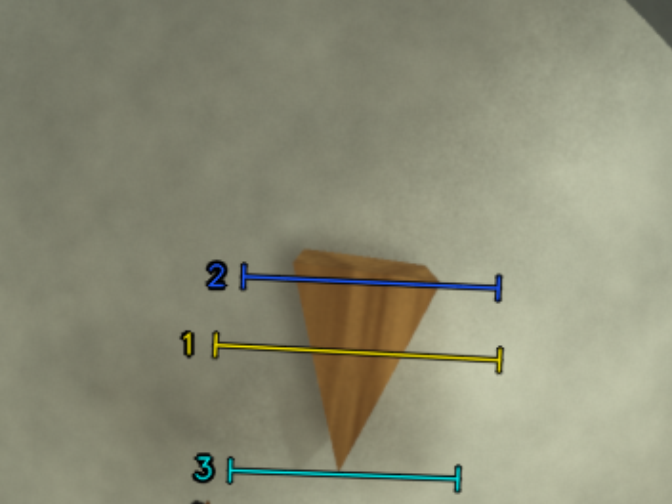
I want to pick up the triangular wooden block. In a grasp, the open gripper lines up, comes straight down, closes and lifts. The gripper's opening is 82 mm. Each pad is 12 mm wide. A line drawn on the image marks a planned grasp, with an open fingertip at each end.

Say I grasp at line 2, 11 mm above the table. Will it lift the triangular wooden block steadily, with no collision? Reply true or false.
true
